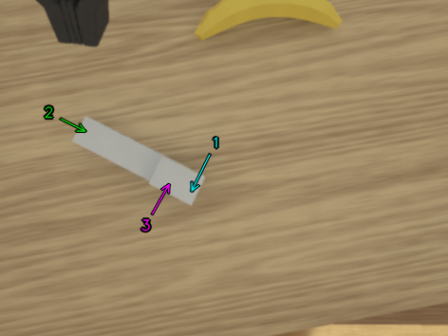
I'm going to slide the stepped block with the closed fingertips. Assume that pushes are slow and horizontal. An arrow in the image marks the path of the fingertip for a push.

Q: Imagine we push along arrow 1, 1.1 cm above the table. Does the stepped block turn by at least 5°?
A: Yes.
